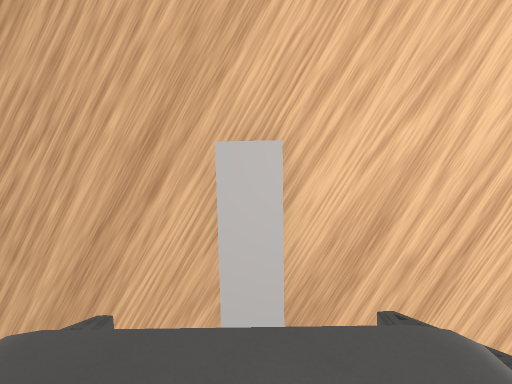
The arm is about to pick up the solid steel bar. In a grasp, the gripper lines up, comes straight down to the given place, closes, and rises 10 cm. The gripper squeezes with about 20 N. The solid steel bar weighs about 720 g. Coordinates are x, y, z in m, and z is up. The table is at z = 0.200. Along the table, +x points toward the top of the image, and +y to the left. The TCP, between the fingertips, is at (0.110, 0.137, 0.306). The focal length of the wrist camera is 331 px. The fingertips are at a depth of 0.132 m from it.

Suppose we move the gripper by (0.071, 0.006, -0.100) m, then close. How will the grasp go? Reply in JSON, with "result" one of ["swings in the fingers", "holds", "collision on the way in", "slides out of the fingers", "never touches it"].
{"result": "swings in the fingers"}

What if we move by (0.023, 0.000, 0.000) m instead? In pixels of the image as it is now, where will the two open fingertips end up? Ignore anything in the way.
(111, 267) and (379, 261)

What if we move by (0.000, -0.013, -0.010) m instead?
(154, 310) and (399, 306)

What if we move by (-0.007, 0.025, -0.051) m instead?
(111, 287) and (298, 284)

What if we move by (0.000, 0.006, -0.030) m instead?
(130, 290) and (344, 287)

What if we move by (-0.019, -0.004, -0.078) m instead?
(175, 287) and (339, 285)

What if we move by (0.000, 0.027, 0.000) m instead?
(49, 321) and (308, 317)

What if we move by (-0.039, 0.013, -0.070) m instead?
(148, 324) and (315, 321)
